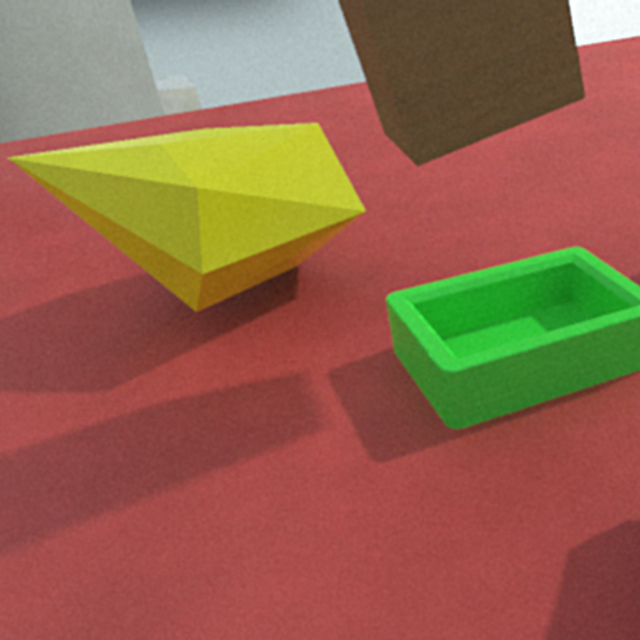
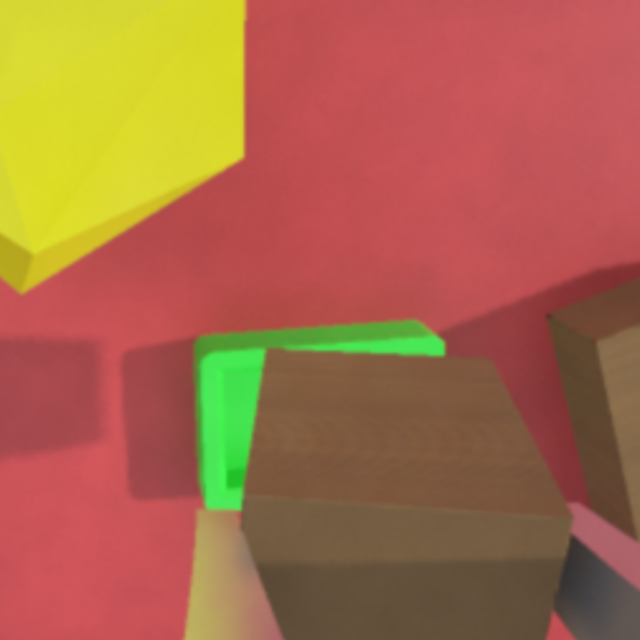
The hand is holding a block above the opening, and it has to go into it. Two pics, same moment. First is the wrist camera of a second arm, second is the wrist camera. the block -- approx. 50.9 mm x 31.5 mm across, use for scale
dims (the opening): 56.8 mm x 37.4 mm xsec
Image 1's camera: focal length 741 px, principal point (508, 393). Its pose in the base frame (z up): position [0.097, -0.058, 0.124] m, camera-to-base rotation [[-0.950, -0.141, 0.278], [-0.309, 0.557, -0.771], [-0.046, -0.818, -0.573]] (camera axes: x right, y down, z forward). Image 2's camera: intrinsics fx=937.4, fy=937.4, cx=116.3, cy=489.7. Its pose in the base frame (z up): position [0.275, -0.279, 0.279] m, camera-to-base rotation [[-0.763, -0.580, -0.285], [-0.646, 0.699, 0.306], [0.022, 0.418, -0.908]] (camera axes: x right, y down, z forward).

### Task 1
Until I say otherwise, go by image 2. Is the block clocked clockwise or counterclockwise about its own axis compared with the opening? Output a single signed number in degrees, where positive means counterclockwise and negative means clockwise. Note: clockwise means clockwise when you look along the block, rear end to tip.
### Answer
-3.2

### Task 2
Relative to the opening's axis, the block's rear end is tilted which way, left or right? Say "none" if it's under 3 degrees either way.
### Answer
left

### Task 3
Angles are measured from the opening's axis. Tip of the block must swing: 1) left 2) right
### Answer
1

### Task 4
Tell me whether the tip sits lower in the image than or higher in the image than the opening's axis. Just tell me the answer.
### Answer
higher

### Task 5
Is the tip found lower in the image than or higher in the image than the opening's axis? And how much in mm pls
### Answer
higher, 22 mm
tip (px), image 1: (481, 117)
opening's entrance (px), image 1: (521, 300)
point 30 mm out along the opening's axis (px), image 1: (517, 203)
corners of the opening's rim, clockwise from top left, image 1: (411, 298), (572, 256), (636, 302), (458, 354)
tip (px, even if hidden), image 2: (368, 414)
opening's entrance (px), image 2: (320, 428)
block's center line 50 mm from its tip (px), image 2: (380, 508)
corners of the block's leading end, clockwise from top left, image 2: (267, 349), (487, 358), (467, 478), (260, 465)
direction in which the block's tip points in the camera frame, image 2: [0.19, -0.43, 0.88]
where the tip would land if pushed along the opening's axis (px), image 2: (323, 356)
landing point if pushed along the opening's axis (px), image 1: (491, 272)

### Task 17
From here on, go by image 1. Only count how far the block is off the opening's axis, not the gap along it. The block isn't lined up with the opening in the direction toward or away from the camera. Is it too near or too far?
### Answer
Too far

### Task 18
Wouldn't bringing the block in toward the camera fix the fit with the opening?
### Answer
Yes
